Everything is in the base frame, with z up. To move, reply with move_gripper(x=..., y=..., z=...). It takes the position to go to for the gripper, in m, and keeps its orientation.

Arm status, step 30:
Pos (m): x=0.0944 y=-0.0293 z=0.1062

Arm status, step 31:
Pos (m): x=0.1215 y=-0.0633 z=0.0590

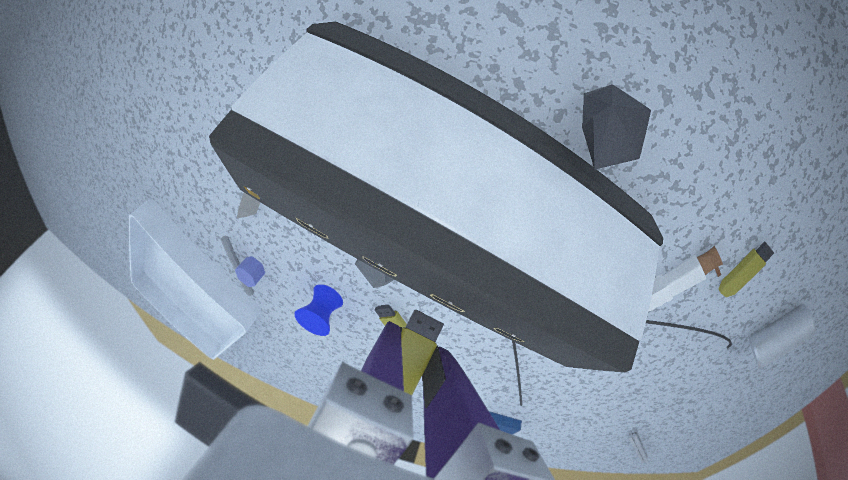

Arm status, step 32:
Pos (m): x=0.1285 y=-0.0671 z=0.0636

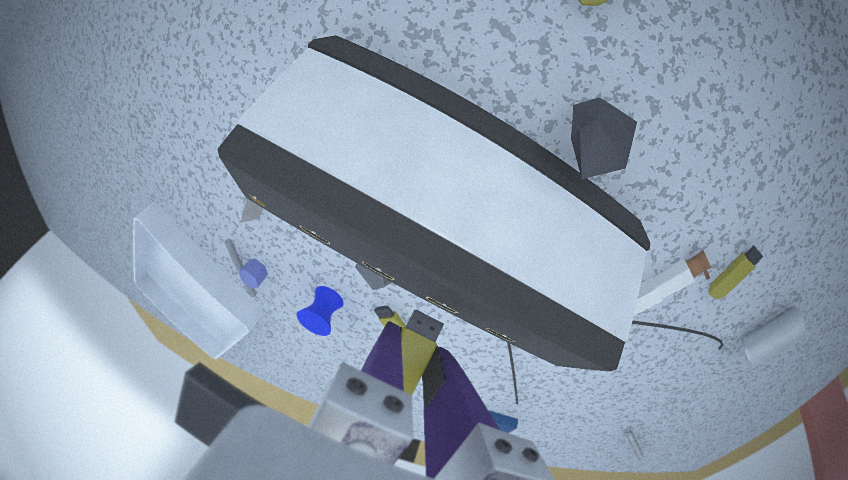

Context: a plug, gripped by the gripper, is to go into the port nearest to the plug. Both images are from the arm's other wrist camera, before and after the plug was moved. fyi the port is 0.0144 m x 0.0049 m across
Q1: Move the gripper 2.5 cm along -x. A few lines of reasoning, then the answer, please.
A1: Now at x=0.1285 y=-0.0671 z=0.0636
Move by x=-0.0250 y=0.0000 z=0.0000
x: 0.1285 - 0.0250 = 0.1035
y: -0.0671 + 0.0000 = -0.0671
z: 0.0636 + 0.0000 = 0.0636
So: move_gripper(x=0.1035, y=-0.0671, z=0.0636)
